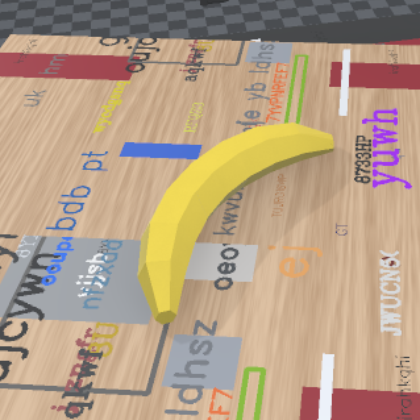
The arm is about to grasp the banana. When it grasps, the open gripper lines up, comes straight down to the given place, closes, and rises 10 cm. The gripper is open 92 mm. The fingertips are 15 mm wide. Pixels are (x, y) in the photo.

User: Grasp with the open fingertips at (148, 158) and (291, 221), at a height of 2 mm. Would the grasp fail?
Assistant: No
